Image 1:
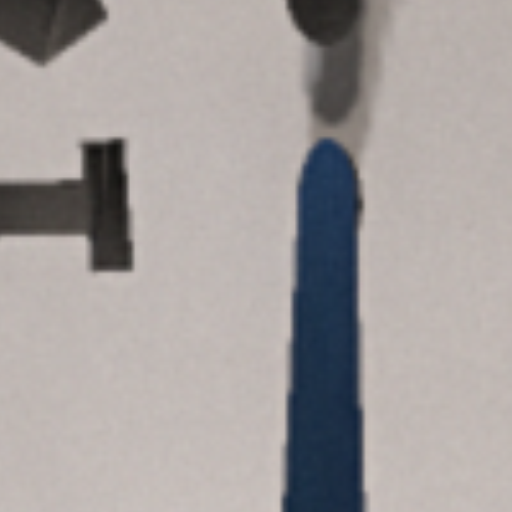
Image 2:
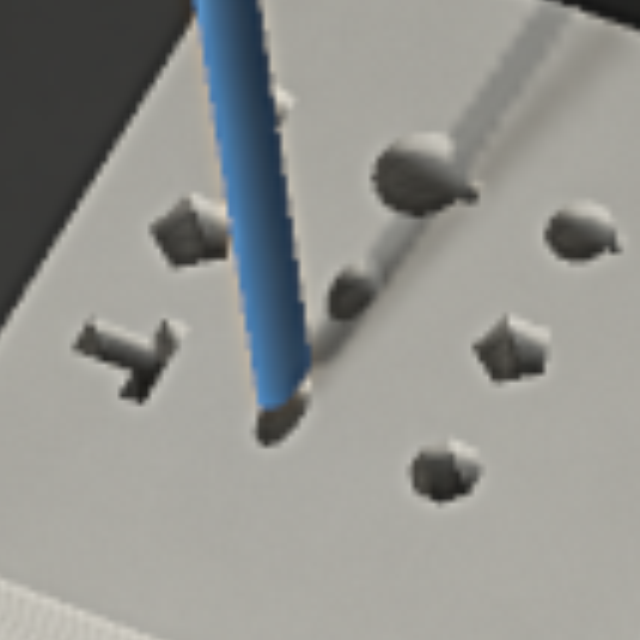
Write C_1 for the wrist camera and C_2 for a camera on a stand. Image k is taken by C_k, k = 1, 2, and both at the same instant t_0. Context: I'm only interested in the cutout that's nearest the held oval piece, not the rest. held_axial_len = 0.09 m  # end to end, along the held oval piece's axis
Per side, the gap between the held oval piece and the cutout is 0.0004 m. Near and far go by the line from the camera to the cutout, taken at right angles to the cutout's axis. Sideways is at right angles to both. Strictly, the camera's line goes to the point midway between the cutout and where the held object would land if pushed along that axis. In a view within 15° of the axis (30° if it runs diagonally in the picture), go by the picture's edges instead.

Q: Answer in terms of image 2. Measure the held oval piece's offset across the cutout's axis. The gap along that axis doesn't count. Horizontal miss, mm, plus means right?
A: 1 mm
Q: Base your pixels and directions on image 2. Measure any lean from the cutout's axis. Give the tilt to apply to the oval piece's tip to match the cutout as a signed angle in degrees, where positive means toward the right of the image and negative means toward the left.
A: +8°
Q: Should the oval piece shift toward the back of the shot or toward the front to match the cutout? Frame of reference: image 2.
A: Toward the front
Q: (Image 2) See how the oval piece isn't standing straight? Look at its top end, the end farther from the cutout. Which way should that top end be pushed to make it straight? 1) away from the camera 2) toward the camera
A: 2
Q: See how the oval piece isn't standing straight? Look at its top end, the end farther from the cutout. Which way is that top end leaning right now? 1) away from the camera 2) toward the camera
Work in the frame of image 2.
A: 1
